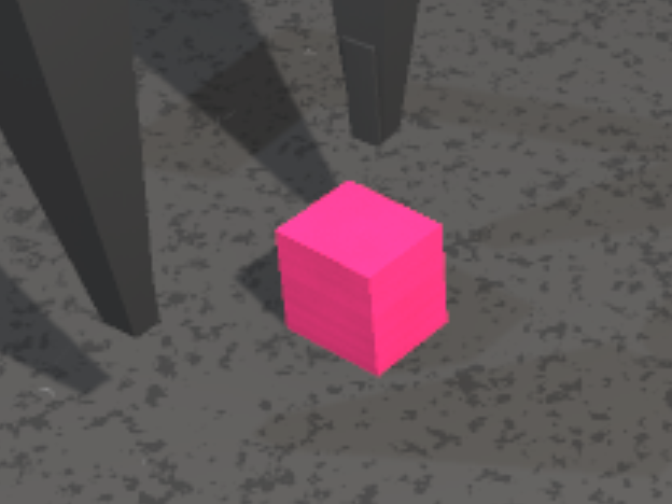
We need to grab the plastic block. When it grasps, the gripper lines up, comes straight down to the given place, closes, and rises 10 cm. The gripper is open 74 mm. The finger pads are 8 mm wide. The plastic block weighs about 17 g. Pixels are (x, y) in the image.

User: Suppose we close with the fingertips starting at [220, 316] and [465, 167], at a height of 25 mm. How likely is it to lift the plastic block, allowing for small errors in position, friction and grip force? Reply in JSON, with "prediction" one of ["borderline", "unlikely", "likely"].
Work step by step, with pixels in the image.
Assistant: Way in: clear.
The fingers overlap it by 4 mm from their tips.
Width at the pads: 24 mm
Once gripped, the pads press on it about 5° from head-on.
Weight: about 17 g
Center of mass: [363, 277], 2 mm horizontally from the middle of where it's gripped
The pads can hold that.
Answer: {"prediction": "likely"}
